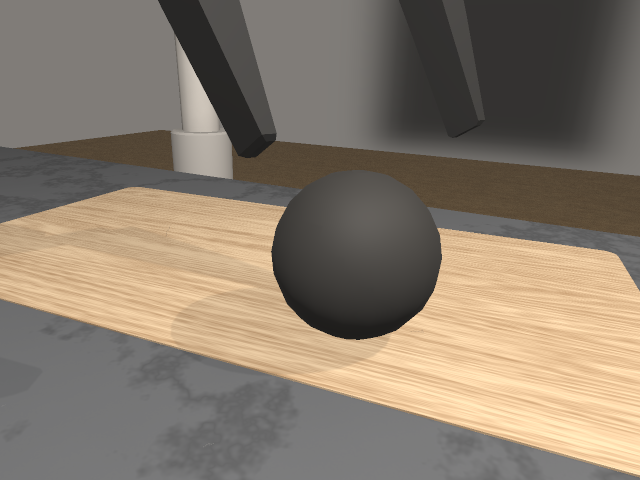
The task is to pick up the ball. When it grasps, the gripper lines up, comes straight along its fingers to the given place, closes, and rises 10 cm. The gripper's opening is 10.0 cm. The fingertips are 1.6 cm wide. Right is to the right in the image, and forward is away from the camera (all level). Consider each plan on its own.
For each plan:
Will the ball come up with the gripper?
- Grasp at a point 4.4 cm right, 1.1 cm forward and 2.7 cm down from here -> No
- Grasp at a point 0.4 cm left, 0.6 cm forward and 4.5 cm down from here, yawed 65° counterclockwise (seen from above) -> Yes
